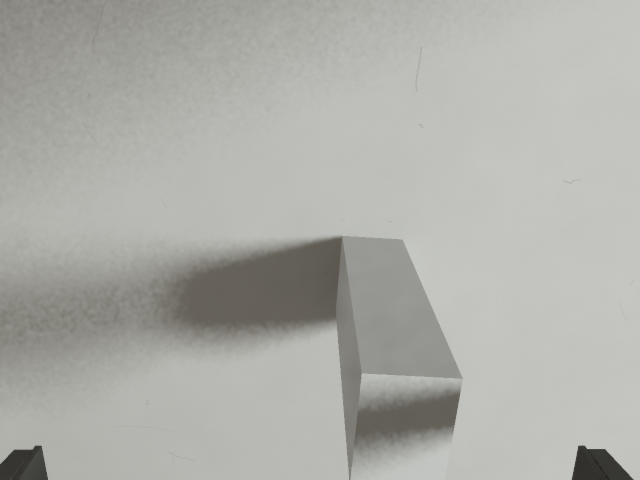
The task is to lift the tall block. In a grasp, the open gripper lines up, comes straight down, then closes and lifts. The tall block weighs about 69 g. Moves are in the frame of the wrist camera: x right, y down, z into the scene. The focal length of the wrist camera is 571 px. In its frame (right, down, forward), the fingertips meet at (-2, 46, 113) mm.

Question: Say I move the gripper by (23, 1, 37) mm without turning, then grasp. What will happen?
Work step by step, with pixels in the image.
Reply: Open fingertips: (204, 418) and (598, 418)
Their height above the table: 87 mm
Way in: clear.
The fingers overlap it by 10 mm from their tips.
Width at the pads: 24 mm
Once gripped, the pads press on it head-on.
Weight: about 69 g
Center of mass: (381, 335), 3 mm horizontally from the middle of where it's gripped
The pads can hold that.
Answer: It's held firmly, and lifts cleanly.
